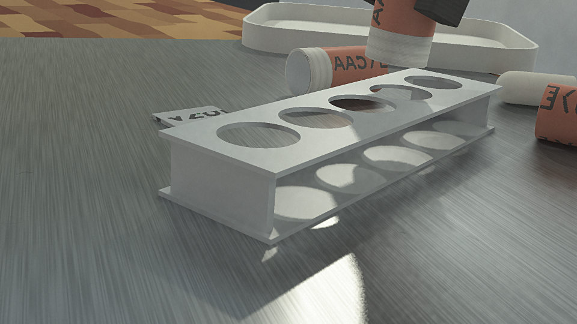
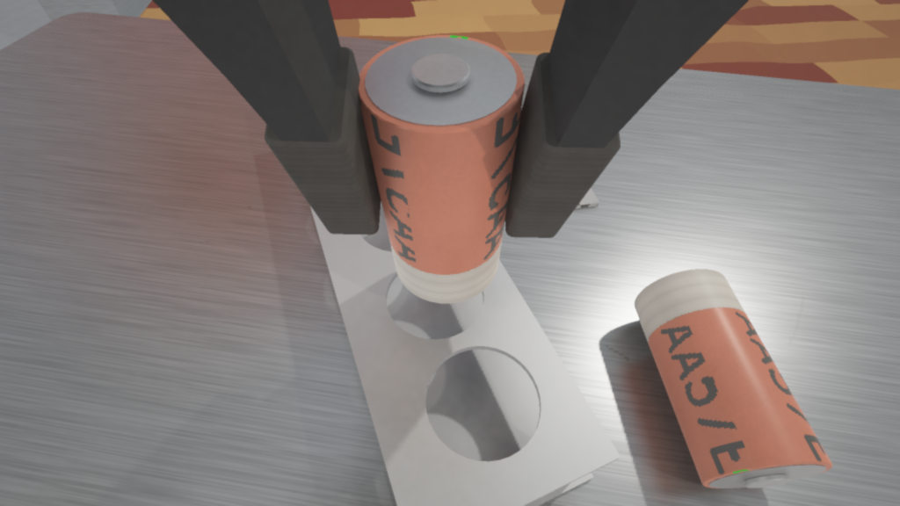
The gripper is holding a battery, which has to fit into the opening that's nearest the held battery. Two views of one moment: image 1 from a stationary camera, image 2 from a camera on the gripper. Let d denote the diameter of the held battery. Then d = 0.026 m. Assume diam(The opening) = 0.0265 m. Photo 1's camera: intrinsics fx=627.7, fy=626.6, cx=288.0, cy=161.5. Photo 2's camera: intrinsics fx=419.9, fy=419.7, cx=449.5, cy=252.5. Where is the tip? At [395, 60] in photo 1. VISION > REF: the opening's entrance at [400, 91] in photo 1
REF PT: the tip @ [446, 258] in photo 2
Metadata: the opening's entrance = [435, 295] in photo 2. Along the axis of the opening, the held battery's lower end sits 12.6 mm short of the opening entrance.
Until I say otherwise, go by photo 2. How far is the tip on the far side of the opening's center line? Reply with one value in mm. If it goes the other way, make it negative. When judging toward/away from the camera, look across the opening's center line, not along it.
2.7

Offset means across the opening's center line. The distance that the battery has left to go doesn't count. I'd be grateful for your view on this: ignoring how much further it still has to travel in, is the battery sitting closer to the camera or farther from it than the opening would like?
farther

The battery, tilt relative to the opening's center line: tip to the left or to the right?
Right

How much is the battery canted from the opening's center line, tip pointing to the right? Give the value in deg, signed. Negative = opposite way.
2

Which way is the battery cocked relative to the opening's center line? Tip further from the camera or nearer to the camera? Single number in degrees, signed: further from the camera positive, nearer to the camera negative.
4

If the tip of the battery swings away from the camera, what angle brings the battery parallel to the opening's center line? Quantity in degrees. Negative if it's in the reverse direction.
-4
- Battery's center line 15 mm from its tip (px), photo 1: [403, 24]
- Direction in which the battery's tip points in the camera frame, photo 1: [-0.15, 0.93, 0.34]
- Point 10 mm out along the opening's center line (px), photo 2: [435, 273]
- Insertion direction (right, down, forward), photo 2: [-0.03, 0.63, 0.77]
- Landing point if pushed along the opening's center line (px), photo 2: [445, 287]
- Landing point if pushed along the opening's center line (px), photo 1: [391, 90]
